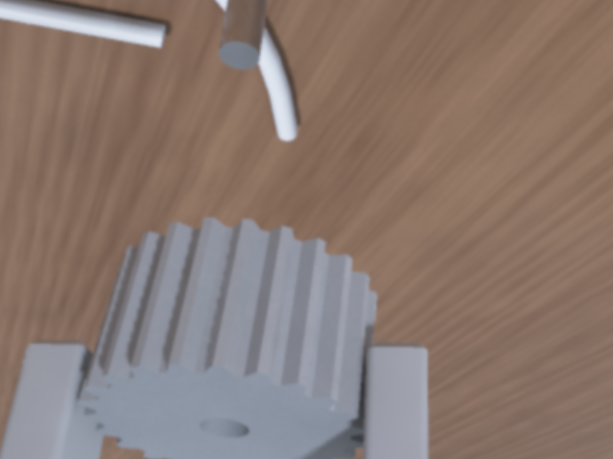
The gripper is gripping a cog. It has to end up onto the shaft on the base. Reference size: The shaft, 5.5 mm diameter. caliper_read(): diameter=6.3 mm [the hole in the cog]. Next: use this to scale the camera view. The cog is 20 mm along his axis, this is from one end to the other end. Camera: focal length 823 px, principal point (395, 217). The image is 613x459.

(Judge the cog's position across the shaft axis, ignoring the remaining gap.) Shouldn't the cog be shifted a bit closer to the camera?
Yes
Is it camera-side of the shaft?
No.
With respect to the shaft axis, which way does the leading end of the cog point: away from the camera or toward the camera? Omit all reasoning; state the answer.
away
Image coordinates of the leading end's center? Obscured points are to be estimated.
(250, 293)
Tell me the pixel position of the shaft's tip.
(239, 55)
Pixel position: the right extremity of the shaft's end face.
(260, 59)
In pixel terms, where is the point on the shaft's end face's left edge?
(218, 52)
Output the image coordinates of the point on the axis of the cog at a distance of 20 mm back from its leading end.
(225, 426)
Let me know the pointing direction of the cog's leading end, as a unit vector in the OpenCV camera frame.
[0.06, -0.80, 0.60]
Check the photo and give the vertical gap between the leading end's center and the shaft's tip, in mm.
25.0 mm
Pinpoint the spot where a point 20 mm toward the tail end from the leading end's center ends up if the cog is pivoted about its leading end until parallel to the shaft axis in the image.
(233, 432)
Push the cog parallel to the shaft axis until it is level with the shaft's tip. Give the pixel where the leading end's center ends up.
(266, 149)
